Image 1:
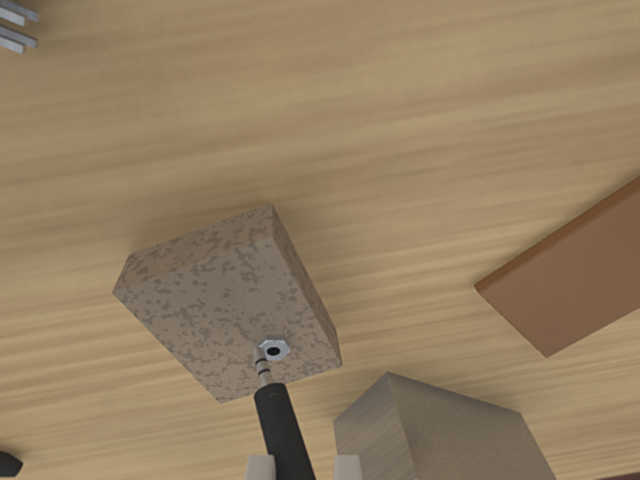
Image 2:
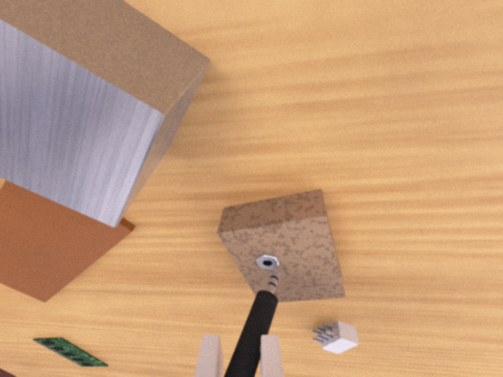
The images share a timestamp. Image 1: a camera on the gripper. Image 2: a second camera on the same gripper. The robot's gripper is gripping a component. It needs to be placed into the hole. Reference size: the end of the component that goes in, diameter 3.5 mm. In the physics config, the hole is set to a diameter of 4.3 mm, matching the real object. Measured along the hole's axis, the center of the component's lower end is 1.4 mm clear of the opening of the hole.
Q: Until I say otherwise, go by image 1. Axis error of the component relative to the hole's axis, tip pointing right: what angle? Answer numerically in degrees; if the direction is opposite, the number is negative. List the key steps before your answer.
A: Tip at (257, 349)
30 mm back along its center line: (287, 452)
If it were straight, that would be at (255, 455)
The difference has a component of 32.4 px right
At about 4.31 px/mm, that's 32.4 / 4.31 = 7.5 mm
Its rear end leans asin(7.5 / 30) = 14° that way, so its tip points left
Answer: -14
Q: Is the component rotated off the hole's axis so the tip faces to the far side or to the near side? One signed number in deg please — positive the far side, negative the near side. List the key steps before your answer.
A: If it were straight, the component would be seen about 52° from end-on
It's seen about 56° from end-on
Its rear end leans 56 - 52 = 4° to the far side, so its tip points to the near side
Answer: -4
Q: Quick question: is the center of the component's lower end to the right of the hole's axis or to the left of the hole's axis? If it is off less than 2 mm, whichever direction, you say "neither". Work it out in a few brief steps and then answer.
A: Tip at (257, 349), hole at (273, 351)
Gap along the axis ≈ 1.4 mm
Pushed straight in, it lands at (257, 345)
Its miss has a component of 15.8 px left
Scale that way ≈ 3.4 px/mm
Offset = 15.8 / 3.4 = 4.6 mm
Answer: left
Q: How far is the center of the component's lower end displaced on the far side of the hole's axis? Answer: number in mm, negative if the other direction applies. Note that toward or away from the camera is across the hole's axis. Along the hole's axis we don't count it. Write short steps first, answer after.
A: Image 1: tip at (257, 349), hole at (273, 351)
Image 2: tip at (277, 270), hole at (267, 263)
Let g be the gap along the axis, d the offset away from image 1's camera, and s the offset to the right in image 1
s ≈ -4.6 mm
In image 1 it looks -0.6 mm out along the axis: 0.79 g + 0.62 d + 0.01 s = -0.6
In image 2 it looks 2.9 mm out along the axis: 0.82 g - 0.58 d - 0.05 s = 2.9
Solving: g = 1.4 mm, d = -2.7 mm
Answer: -2.7
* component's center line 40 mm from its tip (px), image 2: (243, 365)
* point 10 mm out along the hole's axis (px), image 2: (266, 283)
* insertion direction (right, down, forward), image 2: [0.11, -0.63, 0.77]
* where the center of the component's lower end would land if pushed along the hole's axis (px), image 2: (277, 268)
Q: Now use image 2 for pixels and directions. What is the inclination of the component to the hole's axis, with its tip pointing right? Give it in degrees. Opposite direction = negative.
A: 14
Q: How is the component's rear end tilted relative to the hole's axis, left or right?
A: left
